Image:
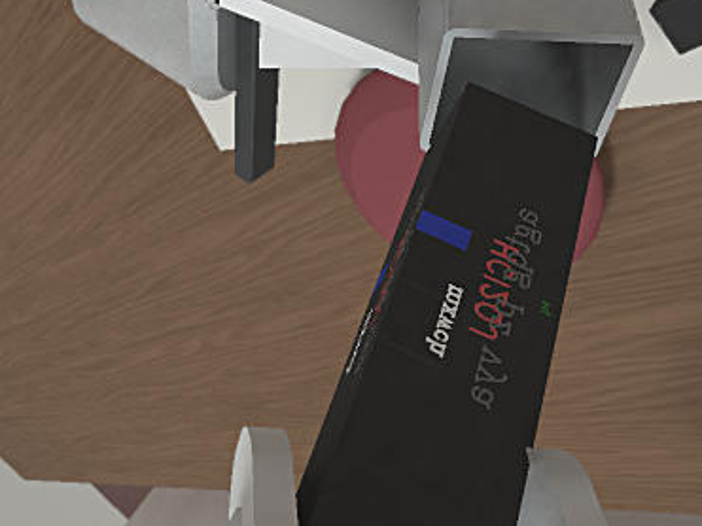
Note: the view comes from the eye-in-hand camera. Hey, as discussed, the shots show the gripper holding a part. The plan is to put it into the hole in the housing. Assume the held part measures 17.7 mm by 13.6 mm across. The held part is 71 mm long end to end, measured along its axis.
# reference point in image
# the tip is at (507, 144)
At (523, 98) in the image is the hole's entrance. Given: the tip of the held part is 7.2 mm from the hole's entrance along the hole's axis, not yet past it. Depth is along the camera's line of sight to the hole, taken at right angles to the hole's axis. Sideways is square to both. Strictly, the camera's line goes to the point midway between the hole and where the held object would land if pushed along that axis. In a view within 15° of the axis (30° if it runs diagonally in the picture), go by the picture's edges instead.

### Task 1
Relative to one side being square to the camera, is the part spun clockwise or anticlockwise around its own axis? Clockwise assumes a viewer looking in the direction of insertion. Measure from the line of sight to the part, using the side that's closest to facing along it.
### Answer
clockwise
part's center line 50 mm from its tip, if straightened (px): (541, 472)
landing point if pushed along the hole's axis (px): (503, 110)
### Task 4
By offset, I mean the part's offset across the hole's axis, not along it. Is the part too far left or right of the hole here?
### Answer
left
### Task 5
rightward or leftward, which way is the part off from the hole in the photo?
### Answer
leftward
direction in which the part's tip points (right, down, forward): [0.40, -0.74, 0.54]
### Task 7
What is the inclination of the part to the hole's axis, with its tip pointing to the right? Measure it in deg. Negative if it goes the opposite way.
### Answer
13
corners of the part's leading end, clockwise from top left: (471, 83), (593, 136), (540, 201), (429, 152)
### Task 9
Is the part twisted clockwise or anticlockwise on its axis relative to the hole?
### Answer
clockwise
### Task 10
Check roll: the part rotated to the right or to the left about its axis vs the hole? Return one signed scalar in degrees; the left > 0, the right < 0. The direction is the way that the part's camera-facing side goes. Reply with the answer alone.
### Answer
-14
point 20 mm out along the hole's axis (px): (536, 200)
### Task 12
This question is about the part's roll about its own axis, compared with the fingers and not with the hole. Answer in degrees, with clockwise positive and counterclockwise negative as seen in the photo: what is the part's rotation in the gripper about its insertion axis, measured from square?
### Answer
+6°
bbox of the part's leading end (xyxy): [429, 83, 593, 201]
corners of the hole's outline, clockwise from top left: (453, 36), (634, 44), (587, 154), (428, 144)
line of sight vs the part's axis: 38°
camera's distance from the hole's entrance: 13.3 cm
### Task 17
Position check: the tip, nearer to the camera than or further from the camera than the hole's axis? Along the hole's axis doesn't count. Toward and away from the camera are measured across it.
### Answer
further
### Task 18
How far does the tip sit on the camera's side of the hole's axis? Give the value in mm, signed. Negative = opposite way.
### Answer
-1.4
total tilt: 14°
